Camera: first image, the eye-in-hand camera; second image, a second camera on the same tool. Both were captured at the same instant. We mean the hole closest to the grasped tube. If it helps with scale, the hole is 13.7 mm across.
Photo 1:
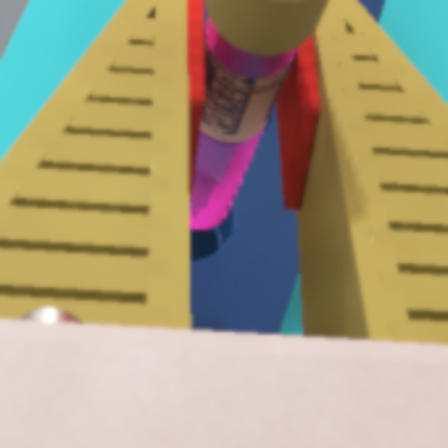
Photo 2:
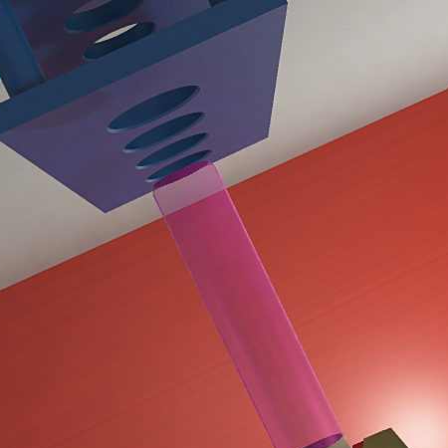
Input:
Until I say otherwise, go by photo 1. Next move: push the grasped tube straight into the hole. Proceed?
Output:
Yes. It's lined up and straight, so slide it straight in.
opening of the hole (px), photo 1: (189, 213)
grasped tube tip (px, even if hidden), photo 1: (198, 197)
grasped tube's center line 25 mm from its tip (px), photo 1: (215, 146)
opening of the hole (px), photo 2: (153, 109)
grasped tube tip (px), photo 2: (180, 174)
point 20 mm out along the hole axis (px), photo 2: (215, 237)
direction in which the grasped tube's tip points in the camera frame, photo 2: [-0.43, -0.90, -0.03]
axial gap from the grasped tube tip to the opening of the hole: 9.9 mm
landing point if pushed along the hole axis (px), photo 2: (150, 111)
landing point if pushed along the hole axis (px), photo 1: (193, 213)
